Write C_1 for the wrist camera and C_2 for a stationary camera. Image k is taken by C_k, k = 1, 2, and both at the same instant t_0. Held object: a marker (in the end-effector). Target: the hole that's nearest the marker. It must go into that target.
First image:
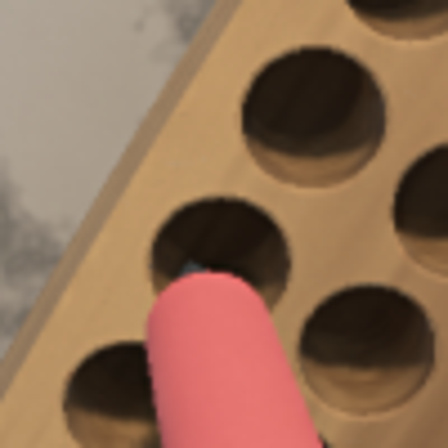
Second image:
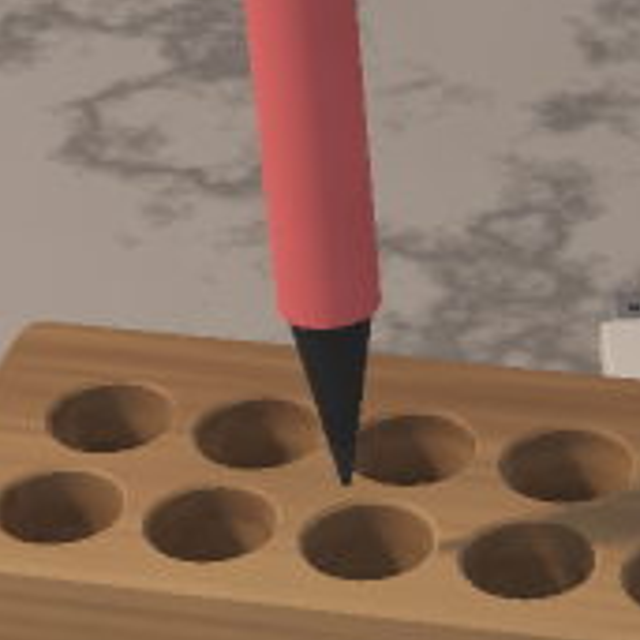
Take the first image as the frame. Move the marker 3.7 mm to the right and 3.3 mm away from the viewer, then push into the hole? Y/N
No. Tilt the marker's back end 5 degrees to the left, pivoting on its leading end. Then make that move, and slide it straight in.
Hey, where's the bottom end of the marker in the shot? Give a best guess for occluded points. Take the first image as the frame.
(190, 268)
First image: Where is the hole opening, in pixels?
(219, 267)
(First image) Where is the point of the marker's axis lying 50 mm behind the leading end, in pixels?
(229, 409)
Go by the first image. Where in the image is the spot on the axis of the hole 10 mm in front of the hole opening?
(220, 289)
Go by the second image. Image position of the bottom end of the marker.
(346, 483)
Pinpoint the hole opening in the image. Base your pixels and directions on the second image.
(368, 538)
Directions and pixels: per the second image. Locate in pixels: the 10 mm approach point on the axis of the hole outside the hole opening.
(363, 477)
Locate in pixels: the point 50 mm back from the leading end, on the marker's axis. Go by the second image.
(312, 124)
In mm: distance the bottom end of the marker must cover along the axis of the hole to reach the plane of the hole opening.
12.1 mm
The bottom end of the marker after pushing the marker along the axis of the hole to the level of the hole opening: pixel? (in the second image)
(352, 558)
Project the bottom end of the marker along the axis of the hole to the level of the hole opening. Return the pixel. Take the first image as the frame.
(190, 243)
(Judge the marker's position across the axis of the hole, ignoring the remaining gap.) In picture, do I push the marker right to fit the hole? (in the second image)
Yes
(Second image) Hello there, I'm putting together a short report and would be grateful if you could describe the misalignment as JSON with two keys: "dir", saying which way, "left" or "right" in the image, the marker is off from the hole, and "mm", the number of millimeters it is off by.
{"dir": "left", "mm": 2.4}
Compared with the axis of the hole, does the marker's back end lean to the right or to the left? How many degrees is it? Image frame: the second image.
left, 1 degree
